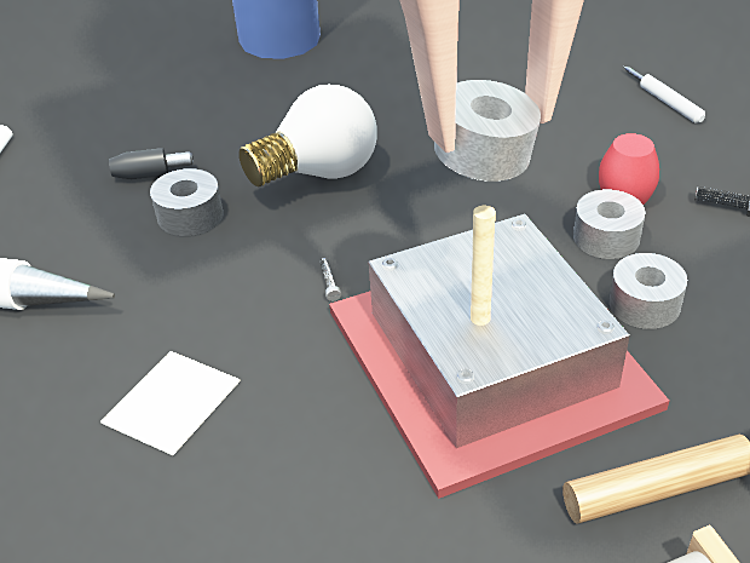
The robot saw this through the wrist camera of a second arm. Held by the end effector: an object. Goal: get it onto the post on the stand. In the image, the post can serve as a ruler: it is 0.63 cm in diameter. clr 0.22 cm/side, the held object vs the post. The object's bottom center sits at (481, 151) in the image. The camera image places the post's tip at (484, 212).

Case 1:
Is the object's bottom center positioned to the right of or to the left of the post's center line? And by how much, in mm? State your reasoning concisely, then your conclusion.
Bottom at (481, 151), post at (484, 212)
Gap along the axis ≈ 21.8 mm
Pushed straight on, it lands at (479, 218)
Its miss has a component of 4.5 px to the left
Scale that way ≈ 3.55 px/mm
Offset = 4.5 / 3.55 = 1.3 mm
So: 1.3 mm left

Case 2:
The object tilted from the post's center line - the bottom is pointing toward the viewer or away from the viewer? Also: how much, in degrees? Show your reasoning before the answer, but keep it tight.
Bottom at (481, 151)
10 mm back along its center line: (488, 119)
If it were straight, that would be at (482, 118)
The difference has a component of 0.0 px toward the viewer
At about 2.15 px/mm, that's 0.0 / 2.15 = 0.0 mm
Its tail end leans asin(0.0 / 10) = 0° that way
So: 0°

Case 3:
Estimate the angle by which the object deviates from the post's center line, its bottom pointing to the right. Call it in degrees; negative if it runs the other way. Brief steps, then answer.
Bottom at (481, 151)
10 mm back along its center line: (488, 119)
If it were straight, that would be at (482, 118)
The difference has a component of 5.8 px to the right
At about 3.89 px/mm, that's 5.8 / 3.89 = 1.5 mm
Its tail end leans asin(1.5 / 10) = 9° that way, so its bottom points to the left
So: -9

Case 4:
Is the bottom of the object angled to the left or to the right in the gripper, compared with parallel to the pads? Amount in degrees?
6° left

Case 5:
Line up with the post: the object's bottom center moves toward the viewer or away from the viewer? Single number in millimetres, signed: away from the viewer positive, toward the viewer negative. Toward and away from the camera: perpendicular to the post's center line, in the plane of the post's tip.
2.9

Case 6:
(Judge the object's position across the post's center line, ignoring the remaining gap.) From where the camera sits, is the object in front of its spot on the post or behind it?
in front
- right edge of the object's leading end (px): (529, 159)
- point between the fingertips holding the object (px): (490, 129)
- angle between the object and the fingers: 8°
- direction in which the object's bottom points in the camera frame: [-0.15, 0.66, 0.74]
